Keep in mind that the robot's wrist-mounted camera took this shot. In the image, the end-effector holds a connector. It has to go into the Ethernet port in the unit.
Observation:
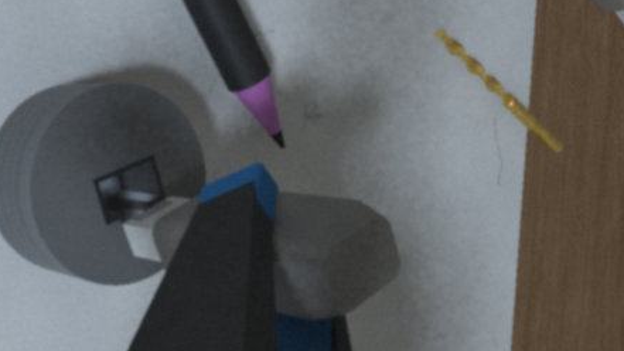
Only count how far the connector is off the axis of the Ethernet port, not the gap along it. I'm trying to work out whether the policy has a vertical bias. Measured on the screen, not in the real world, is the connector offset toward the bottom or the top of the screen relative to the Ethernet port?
Bottom

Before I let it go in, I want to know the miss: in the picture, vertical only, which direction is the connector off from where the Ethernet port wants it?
Down

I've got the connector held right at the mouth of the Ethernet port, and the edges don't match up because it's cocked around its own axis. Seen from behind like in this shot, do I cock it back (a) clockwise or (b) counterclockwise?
a
